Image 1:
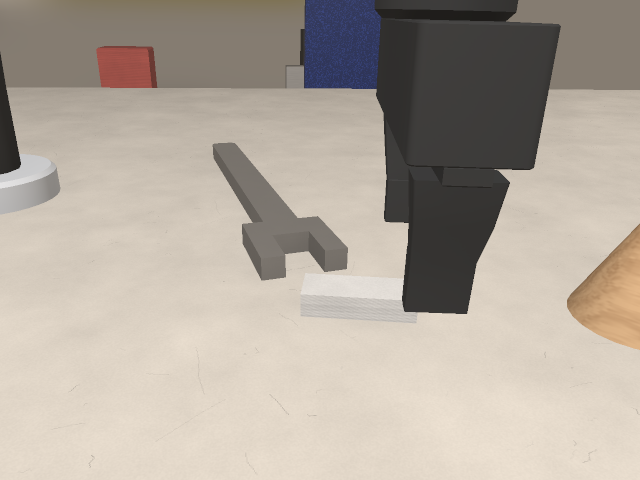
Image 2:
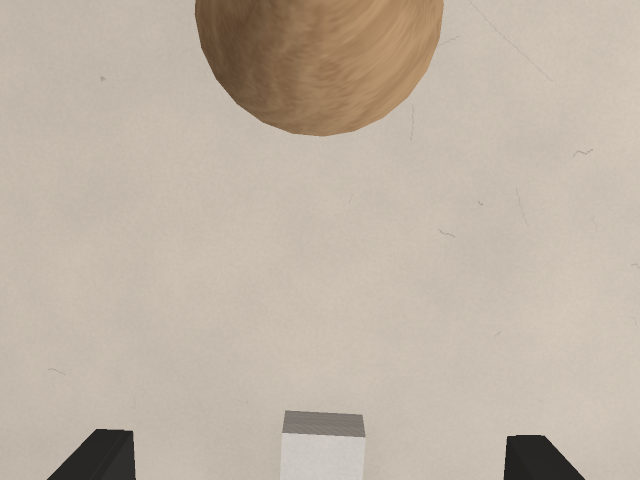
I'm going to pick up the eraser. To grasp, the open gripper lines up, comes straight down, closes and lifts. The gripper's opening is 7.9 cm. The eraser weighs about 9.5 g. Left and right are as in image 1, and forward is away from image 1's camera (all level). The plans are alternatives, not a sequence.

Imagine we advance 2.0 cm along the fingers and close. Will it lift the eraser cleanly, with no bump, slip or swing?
Yes

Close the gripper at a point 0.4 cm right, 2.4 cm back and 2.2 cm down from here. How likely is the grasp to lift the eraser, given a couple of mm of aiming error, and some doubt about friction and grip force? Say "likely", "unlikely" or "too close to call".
unlikely

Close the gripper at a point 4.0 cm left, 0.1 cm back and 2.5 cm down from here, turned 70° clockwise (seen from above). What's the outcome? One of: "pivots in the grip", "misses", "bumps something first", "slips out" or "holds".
bumps something first

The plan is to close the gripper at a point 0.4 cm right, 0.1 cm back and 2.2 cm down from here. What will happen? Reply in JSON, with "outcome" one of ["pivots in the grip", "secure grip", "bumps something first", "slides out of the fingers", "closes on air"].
{"outcome": "secure grip"}

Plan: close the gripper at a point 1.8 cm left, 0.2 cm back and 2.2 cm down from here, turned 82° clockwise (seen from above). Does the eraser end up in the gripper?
Yes

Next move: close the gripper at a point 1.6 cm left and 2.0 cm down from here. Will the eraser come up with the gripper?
Yes.

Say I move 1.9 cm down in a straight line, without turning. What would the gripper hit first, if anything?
Nothing
